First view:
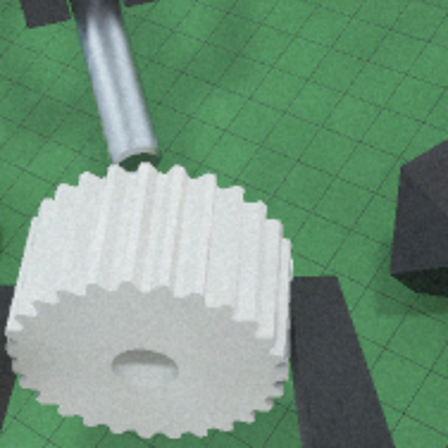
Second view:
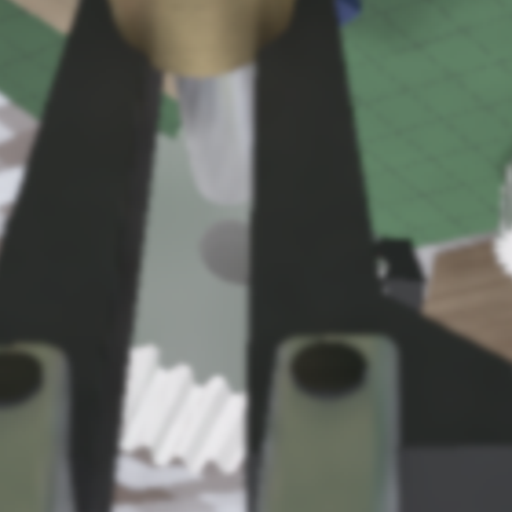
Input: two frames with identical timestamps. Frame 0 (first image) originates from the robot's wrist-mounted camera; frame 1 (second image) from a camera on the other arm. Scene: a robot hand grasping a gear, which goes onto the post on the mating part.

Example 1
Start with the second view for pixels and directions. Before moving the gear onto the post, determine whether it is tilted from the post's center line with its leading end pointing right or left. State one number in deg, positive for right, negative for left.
20

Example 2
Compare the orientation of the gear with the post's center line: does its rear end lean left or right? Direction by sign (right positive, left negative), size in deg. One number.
-20

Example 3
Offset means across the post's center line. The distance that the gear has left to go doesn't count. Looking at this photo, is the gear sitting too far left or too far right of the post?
It's sitting too far left.

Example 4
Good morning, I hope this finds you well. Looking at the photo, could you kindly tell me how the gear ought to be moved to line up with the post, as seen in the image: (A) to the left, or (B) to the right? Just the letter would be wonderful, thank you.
B

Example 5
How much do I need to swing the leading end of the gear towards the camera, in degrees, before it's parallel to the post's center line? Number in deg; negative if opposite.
11

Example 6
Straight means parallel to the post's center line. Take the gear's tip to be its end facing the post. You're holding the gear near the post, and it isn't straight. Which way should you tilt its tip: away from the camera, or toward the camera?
toward

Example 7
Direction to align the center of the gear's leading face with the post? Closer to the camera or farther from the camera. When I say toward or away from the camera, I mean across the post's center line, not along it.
Farther

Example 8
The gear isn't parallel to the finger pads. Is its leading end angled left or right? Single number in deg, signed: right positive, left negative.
6
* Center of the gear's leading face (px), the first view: (161, 254)
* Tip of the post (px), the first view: (138, 165)
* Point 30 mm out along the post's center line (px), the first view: (189, 357)
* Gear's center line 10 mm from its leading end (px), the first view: (152, 315)
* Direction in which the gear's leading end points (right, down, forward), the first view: [0.08, -0.79, 0.61]
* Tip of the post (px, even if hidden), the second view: (230, 172)
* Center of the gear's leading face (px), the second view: (236, 251)
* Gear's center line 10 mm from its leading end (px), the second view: (213, 298)
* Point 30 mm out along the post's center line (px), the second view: (244, 268)
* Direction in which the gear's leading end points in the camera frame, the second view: [0.29, -0.65, -0.71]
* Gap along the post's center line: 16.0 mm
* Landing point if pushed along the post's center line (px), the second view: (227, 199)
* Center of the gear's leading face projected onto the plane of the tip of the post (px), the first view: (134, 155)
